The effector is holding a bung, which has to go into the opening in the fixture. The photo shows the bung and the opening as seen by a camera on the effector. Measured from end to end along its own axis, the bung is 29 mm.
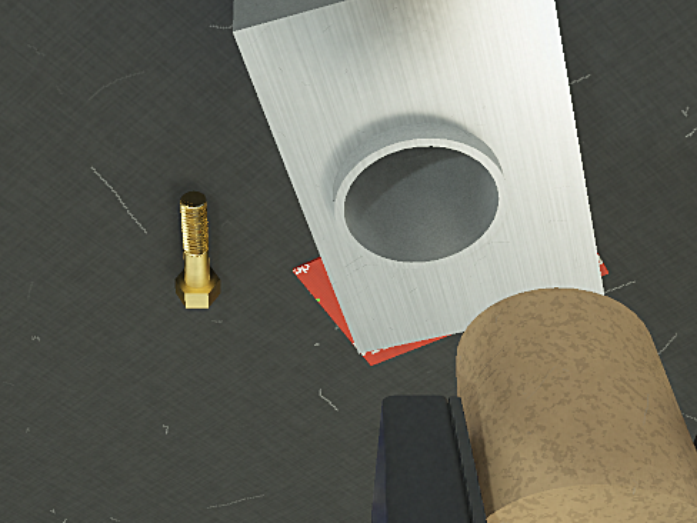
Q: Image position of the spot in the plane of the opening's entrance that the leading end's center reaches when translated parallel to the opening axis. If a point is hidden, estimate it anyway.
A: [489, 157]
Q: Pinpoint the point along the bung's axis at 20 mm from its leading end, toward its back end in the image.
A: [580, 495]
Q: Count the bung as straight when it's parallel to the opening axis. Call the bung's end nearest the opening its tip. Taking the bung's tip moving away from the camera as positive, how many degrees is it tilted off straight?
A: 5°
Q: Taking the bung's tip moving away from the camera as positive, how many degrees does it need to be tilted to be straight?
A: -5°
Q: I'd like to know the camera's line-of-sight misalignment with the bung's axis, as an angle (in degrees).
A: 47 degrees
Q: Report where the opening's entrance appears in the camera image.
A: [420, 206]
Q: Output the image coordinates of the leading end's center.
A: [553, 359]
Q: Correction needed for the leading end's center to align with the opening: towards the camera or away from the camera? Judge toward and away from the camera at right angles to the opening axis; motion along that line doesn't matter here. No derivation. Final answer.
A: away
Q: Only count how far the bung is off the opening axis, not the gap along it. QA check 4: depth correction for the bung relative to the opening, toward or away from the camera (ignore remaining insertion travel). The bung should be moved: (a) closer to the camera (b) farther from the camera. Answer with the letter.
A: b
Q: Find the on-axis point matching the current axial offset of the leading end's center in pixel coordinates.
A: [463, 412]
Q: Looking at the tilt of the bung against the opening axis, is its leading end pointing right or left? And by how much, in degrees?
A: right, 5 degrees
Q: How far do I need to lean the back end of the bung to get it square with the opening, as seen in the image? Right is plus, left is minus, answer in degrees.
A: 5°
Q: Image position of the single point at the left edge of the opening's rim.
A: [346, 224]
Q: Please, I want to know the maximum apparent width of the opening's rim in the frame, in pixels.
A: 156 px
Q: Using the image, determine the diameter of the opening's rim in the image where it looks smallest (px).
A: 115 px
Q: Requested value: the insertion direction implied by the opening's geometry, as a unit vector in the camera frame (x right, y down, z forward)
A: [0.01, -0.57, 0.82]
